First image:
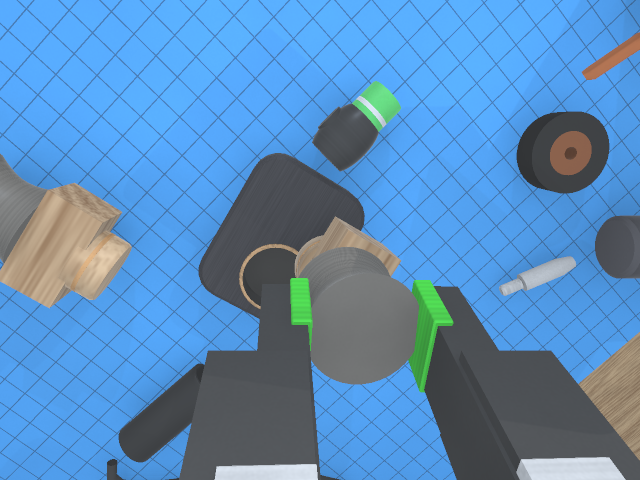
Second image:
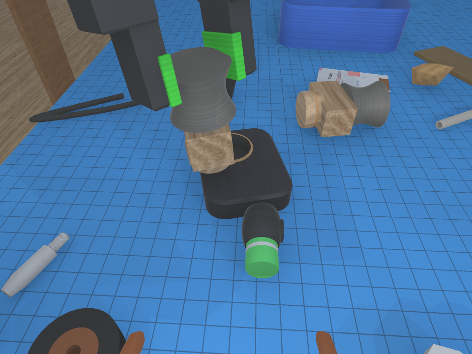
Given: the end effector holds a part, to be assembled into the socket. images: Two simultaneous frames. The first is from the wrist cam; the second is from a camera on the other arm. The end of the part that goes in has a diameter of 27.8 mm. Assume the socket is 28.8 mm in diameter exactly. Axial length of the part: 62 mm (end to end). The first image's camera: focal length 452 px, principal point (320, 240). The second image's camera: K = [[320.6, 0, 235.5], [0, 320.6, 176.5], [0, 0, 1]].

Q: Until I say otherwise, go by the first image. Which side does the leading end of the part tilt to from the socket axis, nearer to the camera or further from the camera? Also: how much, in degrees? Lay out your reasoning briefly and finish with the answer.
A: Leading end at (326, 265)
50 mm back along its center line: (354, 314)
If it were straight, that would be at (341, 312)
The difference has a component of 4.4 px further from the camera
At about 2.89 px/mm, that's 4.4 / 2.89 = 1.5 mm
Its rear end leans asin(1.5 / 50) = 2° that way, so its leading end points nearer to the camera
Answer: 2° nearer
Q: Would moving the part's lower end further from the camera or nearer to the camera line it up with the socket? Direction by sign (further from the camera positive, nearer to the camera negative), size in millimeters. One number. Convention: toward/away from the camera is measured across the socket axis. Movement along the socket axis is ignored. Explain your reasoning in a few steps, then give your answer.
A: The first image: leading end at (326, 265), socket at (275, 279)
The second image: leading end at (211, 158), socket at (229, 146)
Let g be the gap along the axis, d the offset away from the first image's camera, and s the offset to the right in the first image
s ≈ 22.6 mm
In the first image it looks -6.3 mm out along the axis: 0.33 g + 0.93 d - 0.16 s = -6.3
In the second image it looks -7.1 mm out along the axis: 0.79 g + 0.42 d - 0.46 s = -7.1
Solving: g = 7.0 mm, d = -5.4 mm
Answer: +5.4
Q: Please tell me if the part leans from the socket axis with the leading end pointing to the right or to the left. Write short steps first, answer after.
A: Leading end at (326, 265)
50 mm back along its center line: (354, 314)
If it were straight, that would be at (341, 312)
The difference has a component of 12.9 px to the right
At about 3.11 px/mm, that's 12.9 / 3.11 = 4.1 mm
Its rear end leans asin(4.1 / 50) = 5° that way, so its leading end points to the left
Answer: left
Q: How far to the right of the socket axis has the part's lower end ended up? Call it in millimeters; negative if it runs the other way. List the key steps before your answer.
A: Leading end at (326, 265), socket at (275, 279)
Gap along the axis ≈ 6.9 mm
Pushed straight in, it lands at (324, 260)
Its miss has a component of 51.3 px to the right
Scale that way ≈ 2.27 px/mm
Offset = 51.3 / 2.27 = 22.6 mm
Answer: +22.6
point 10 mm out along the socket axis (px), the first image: (275, 287)
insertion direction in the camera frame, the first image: [-0.08, -0.24, 0.97]
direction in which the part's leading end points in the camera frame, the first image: [-0.17, -0.26, 0.95]
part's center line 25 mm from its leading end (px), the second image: (205, 125)
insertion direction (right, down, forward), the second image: [0.00, 0.72, 0.69]
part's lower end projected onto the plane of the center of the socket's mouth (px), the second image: (212, 166)
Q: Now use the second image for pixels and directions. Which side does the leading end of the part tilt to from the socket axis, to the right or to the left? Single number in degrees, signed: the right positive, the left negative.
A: +5
